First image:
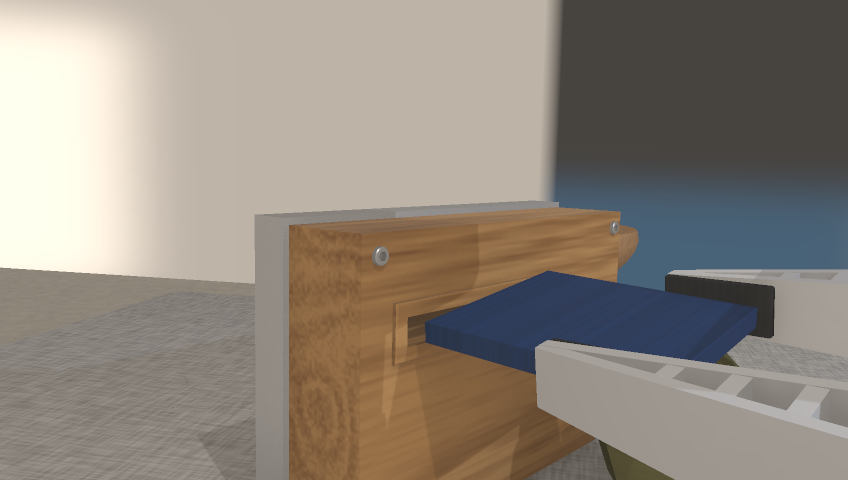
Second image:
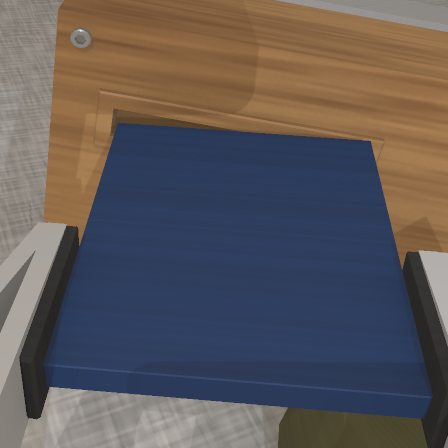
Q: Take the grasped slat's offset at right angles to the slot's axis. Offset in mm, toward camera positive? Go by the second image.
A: 3.8 mm
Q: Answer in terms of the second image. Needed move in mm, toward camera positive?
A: -3.8 mm
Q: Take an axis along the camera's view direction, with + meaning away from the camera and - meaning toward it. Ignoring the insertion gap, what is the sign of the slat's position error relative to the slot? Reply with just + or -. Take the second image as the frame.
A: -
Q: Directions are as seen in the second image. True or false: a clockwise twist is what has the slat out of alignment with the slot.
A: False
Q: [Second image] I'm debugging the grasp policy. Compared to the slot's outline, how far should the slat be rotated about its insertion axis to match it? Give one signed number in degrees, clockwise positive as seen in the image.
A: 7.3°
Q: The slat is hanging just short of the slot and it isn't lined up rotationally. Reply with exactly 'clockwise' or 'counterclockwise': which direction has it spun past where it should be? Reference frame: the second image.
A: counterclockwise
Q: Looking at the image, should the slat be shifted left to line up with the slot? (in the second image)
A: Yes
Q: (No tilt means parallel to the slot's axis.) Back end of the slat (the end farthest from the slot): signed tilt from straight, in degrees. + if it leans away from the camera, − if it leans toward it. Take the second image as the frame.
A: 1.9°
